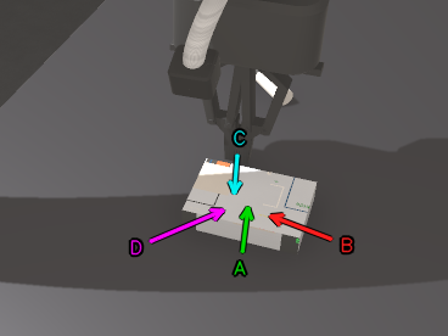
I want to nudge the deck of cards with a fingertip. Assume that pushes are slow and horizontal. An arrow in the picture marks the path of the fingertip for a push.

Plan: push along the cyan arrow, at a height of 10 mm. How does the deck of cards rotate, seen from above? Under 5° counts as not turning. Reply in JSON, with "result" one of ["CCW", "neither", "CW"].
{"result": "CCW"}
